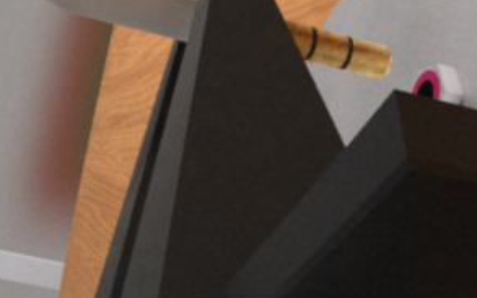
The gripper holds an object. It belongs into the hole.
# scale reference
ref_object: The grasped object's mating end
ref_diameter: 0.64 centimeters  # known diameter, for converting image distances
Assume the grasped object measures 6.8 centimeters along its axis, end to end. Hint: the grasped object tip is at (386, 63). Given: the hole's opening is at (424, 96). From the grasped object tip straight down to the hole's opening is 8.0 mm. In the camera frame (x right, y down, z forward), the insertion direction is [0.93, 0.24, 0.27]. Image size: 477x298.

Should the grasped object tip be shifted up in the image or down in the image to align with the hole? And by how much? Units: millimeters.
Down, 4.4 mm

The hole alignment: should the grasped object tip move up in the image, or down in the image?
Down

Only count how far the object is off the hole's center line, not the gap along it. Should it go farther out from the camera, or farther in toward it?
Farther in toward the camera, 4.1 mm.

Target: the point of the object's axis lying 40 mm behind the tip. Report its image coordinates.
(191, 13)

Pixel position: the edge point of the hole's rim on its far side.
(416, 94)

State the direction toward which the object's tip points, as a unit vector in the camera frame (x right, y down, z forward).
[0.93, 0.24, 0.27]

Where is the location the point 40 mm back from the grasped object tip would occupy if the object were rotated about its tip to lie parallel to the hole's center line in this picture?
(191, 13)

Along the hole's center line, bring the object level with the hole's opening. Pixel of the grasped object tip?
(420, 72)
